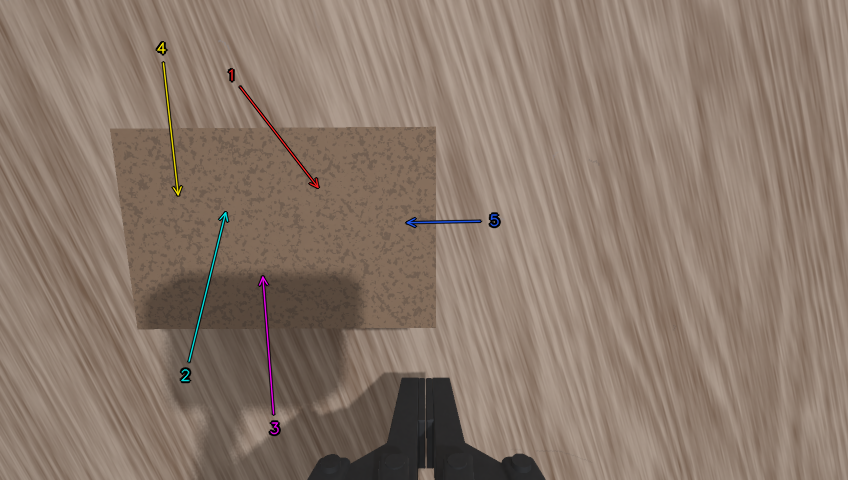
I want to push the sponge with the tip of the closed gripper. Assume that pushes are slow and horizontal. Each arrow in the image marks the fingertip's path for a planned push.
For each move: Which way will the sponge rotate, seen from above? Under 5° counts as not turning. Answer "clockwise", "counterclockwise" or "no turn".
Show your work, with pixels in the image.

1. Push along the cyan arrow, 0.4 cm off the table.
Center of mass: (294, 226)
Path: (188, 361) to (225, 212)
Looking along the push, its line passes 2.8 cm left of the center of mass.
Pushing on the left turns it clockwise.
Answer: clockwise
